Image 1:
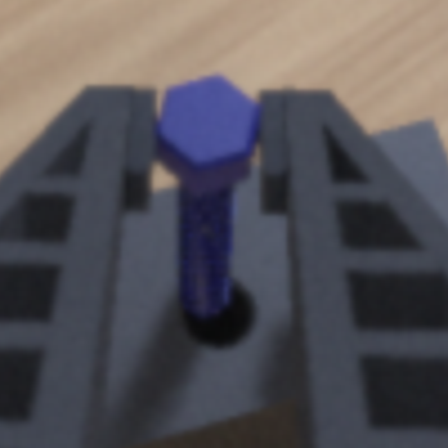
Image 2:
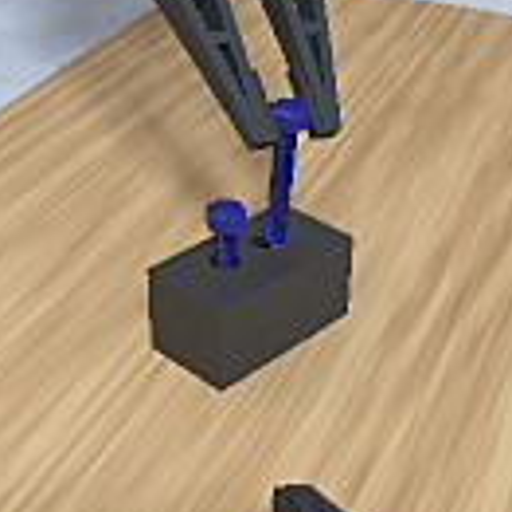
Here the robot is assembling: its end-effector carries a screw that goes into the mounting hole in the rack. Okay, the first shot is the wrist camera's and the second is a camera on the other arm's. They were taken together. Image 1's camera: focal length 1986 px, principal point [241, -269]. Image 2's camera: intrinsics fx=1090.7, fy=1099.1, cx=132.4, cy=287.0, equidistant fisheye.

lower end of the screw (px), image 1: [203, 291]
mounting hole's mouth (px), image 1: [218, 312]
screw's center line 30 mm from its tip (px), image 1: [206, 162]
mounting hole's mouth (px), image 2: [264, 239]
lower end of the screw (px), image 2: [274, 240]
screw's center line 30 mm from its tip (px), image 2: [285, 137]
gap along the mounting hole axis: 0.04 cm
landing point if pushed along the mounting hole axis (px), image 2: [274, 242]
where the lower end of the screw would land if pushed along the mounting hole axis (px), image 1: [203, 292]
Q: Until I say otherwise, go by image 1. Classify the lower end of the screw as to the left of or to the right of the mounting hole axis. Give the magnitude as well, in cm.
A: left, 0.21 cm
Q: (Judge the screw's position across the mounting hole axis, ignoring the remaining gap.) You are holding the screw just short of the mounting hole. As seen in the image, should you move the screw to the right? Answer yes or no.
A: Yes
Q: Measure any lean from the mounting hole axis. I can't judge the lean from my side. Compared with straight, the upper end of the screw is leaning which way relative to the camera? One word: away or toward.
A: away
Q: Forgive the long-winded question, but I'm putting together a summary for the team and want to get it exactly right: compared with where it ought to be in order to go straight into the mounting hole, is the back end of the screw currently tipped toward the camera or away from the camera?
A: Away
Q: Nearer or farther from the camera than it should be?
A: farther
